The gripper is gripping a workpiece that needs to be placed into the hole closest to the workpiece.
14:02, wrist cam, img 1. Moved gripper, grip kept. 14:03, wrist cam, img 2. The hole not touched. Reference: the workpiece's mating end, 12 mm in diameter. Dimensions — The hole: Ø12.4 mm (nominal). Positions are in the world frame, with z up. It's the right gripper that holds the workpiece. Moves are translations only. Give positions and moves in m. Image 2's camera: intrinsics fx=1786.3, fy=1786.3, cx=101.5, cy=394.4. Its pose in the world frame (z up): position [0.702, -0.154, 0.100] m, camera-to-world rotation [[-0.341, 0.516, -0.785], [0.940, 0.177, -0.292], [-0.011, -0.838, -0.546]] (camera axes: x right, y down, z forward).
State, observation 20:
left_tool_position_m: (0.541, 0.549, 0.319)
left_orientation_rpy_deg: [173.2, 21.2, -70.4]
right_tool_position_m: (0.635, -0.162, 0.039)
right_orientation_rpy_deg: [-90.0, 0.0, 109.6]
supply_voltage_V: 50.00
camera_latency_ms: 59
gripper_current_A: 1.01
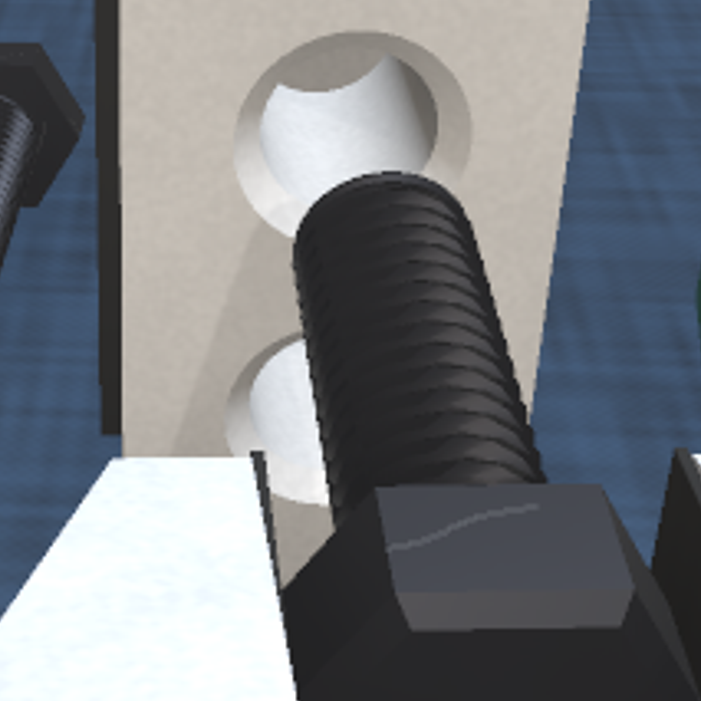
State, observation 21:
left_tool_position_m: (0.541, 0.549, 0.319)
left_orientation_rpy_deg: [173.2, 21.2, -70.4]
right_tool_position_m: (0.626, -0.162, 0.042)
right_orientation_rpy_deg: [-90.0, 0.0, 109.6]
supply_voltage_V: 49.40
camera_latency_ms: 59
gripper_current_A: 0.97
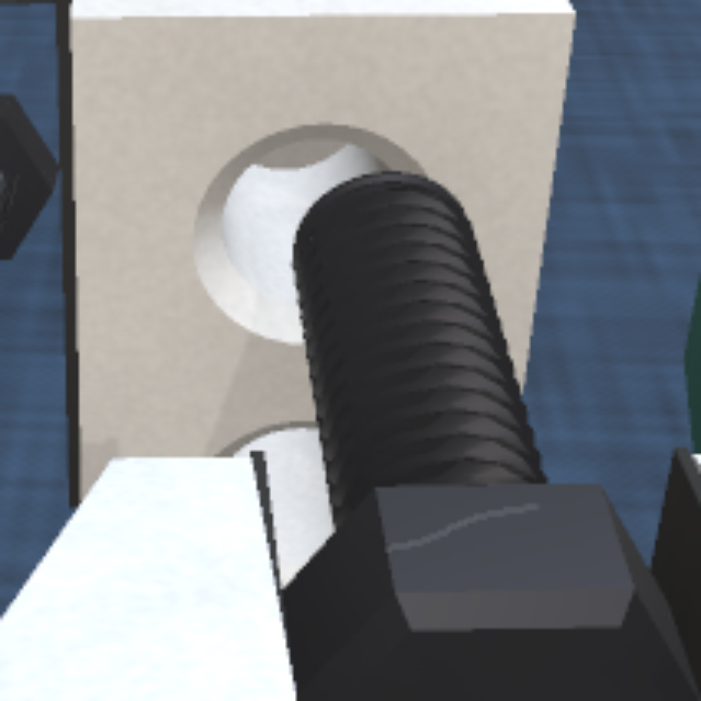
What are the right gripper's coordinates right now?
(0.626, -0.162, 0.042)
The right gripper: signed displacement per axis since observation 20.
(-0.009, 0.000, 0.003)
